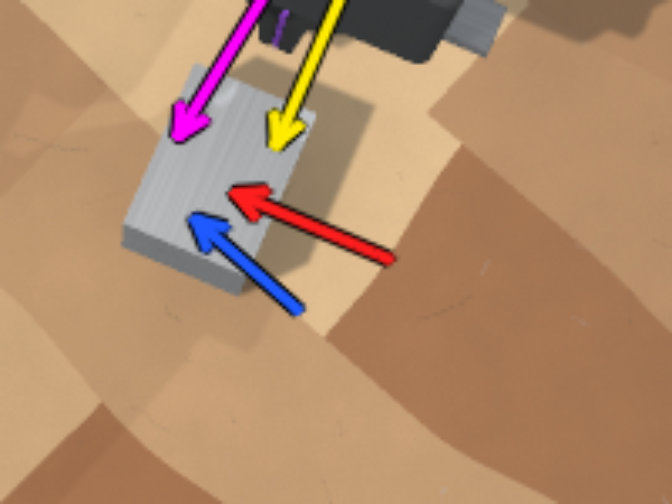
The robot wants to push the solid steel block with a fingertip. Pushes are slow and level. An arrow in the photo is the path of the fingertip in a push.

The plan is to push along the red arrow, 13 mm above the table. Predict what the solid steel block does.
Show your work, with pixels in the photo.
The push goes from (388, 258) to (235, 193).
In the photo, it goes mostly left.
The center of mass is at (216, 181). Projected to the push's height, it's at (215, 185).
The push's line passes through the center of mass.
Pushing left, through the center of mass, slides it with almost no turn.
Answer: It slides along with almost no turn.
